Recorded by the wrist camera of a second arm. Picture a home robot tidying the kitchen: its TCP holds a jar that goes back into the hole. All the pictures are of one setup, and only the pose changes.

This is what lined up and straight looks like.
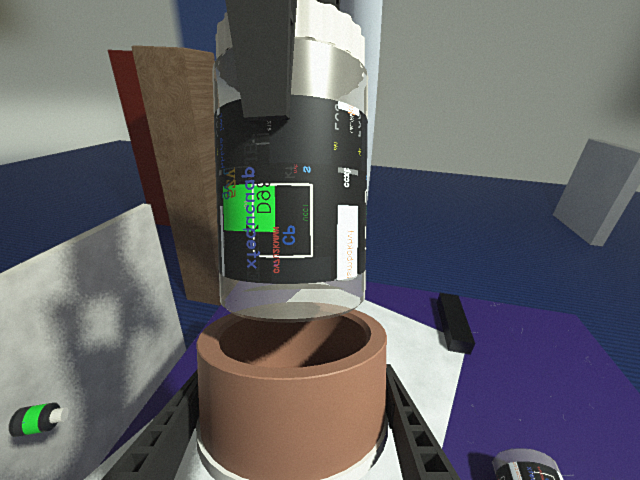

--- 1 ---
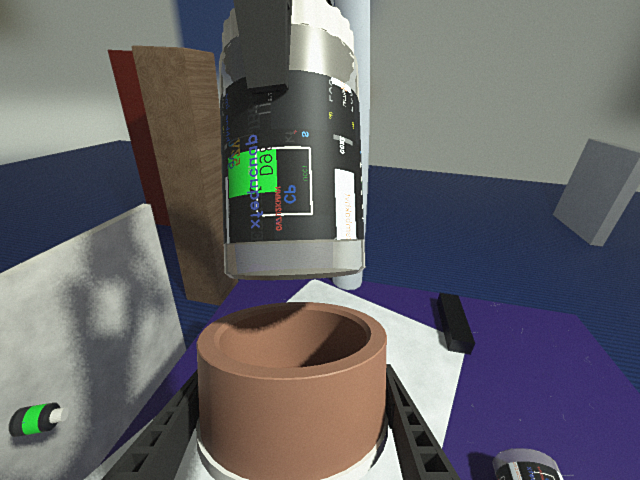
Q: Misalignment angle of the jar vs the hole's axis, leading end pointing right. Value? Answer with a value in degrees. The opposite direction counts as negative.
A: 1.3
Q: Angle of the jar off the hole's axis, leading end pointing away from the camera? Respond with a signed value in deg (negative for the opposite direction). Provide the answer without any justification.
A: -6.7
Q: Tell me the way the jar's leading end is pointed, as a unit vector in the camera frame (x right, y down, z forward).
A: [0.03, 1.00, -0.02]

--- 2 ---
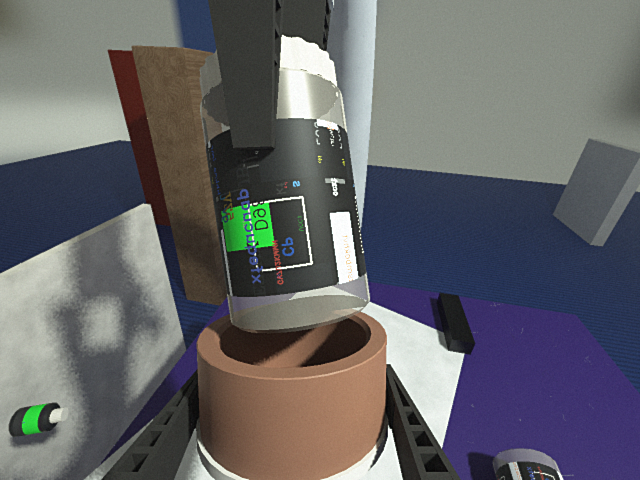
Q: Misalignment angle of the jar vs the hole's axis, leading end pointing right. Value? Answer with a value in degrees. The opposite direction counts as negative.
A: 7.6
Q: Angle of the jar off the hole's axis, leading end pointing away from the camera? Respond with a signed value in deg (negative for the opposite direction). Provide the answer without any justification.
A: -4.9
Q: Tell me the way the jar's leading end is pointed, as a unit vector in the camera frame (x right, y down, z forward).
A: [0.14, 0.99, 0.02]

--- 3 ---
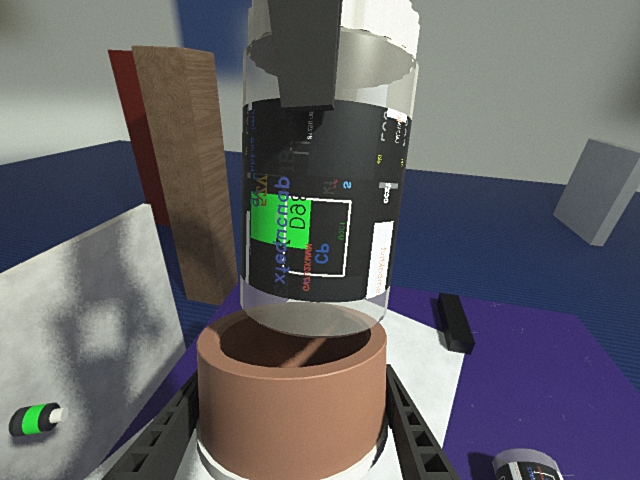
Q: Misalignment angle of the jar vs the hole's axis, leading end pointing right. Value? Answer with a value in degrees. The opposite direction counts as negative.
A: -3.7
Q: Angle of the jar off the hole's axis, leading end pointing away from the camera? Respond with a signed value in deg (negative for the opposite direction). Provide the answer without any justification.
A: 7.7
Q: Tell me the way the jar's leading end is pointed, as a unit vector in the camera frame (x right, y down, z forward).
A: [-0.07, 0.97, 0.22]

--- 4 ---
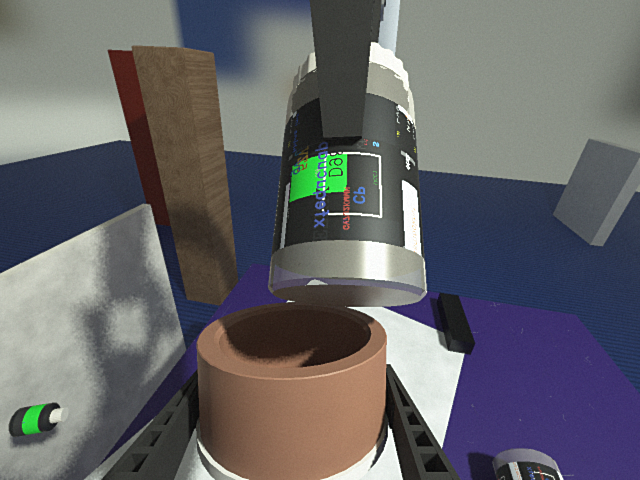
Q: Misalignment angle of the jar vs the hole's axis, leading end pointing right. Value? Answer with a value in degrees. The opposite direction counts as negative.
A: -2.9
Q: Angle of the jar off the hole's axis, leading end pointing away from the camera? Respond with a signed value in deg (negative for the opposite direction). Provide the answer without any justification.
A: -24.1
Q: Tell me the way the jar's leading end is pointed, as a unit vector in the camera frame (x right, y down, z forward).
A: [-0.05, 0.95, -0.32]

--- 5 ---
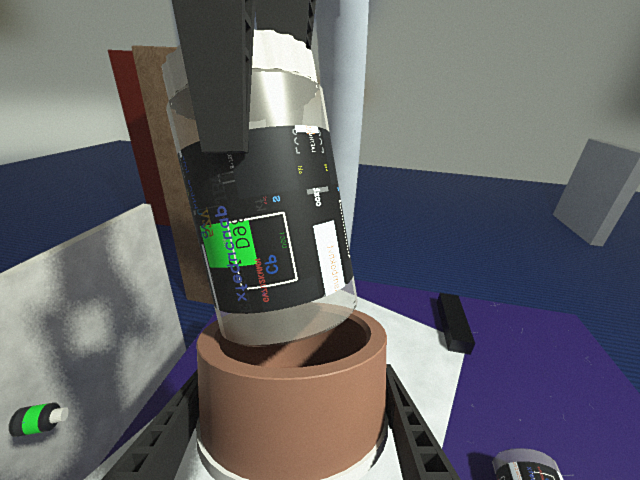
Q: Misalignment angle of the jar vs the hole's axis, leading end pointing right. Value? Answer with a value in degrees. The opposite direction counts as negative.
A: 10.4
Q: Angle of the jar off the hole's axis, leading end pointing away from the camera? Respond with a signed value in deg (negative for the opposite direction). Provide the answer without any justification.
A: 2.3
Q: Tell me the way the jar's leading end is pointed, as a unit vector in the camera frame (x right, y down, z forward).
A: [0.18, 0.97, 0.15]

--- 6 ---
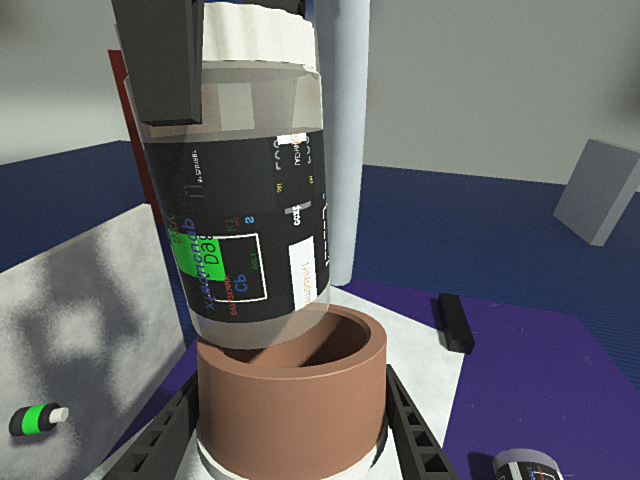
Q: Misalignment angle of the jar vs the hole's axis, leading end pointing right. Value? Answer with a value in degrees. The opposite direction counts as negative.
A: 5.5
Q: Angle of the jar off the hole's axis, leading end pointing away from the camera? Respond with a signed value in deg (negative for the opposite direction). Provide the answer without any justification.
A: 18.1
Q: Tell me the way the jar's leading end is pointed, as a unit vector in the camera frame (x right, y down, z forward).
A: [0.05, 0.91, 0.41]

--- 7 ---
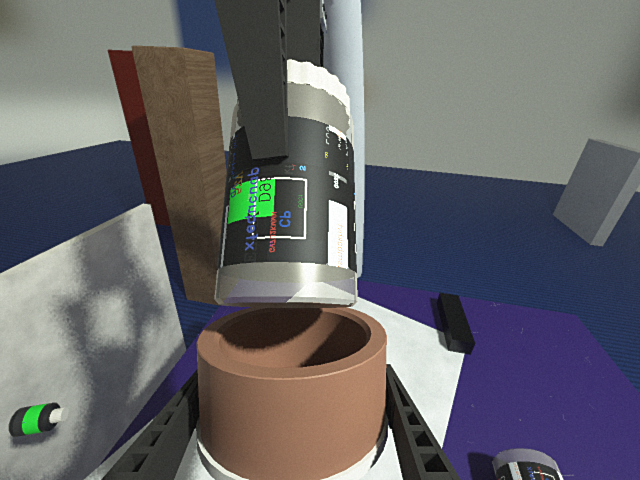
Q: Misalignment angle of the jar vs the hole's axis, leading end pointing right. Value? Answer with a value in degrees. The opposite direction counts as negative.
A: -2.5
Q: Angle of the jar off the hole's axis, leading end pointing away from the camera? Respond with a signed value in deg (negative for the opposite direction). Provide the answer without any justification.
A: -19.9
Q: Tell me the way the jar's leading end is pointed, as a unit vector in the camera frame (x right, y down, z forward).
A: [-0.01, 0.97, -0.25]
